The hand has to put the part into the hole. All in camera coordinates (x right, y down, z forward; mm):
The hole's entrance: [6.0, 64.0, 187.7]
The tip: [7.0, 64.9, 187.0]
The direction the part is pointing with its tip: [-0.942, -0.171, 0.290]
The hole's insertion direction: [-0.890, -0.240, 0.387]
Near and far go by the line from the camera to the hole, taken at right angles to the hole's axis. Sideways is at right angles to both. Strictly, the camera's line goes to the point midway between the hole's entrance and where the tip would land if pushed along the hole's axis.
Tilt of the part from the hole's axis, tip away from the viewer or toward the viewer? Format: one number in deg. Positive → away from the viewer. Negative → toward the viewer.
-4
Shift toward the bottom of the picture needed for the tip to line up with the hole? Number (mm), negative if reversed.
-0.6
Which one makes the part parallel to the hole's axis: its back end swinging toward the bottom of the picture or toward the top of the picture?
down
